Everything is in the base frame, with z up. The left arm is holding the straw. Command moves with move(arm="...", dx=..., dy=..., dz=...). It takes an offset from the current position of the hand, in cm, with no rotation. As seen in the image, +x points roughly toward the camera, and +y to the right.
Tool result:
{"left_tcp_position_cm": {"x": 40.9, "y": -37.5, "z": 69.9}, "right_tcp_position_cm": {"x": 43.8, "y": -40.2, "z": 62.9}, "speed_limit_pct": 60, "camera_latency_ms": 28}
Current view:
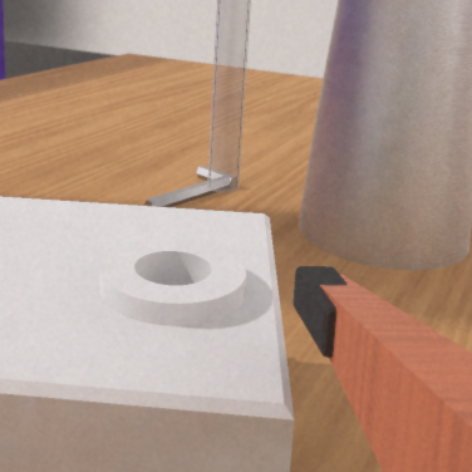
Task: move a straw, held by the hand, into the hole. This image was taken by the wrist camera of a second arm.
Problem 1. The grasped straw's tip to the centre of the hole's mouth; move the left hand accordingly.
move(arm="left", dx=0.7, dy=-0.9, dz=-1.5)
